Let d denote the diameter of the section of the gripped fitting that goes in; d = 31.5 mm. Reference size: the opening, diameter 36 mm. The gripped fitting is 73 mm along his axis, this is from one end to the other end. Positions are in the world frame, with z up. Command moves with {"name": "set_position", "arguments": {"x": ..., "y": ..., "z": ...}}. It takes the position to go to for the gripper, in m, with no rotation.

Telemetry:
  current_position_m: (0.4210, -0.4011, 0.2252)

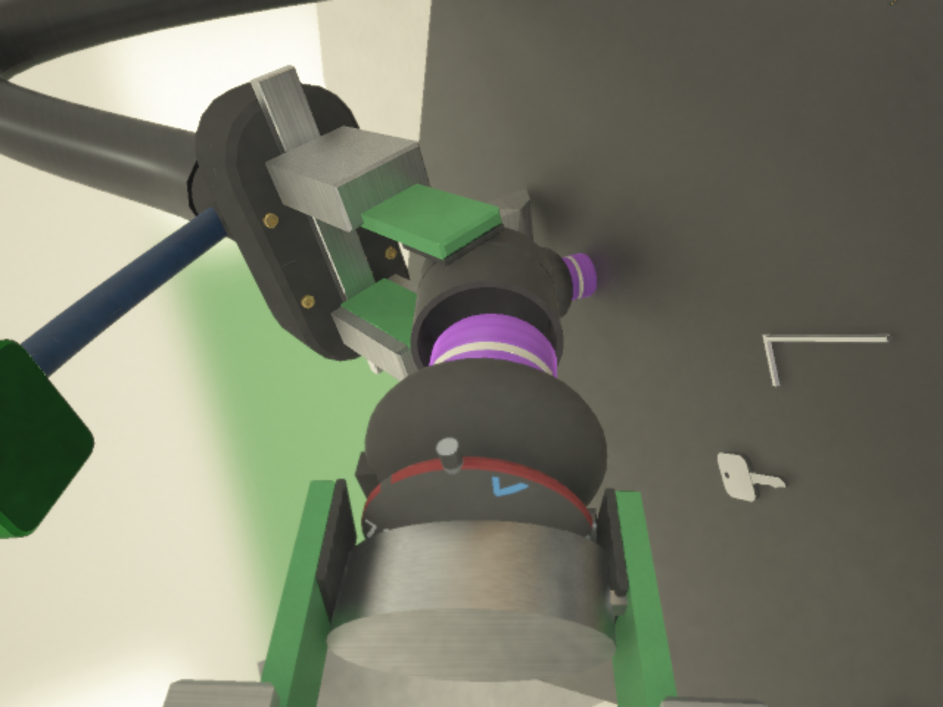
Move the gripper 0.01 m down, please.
{"name": "set_position", "arguments": {"x": 0.4210, "y": -0.4011, "z": 0.2152}}
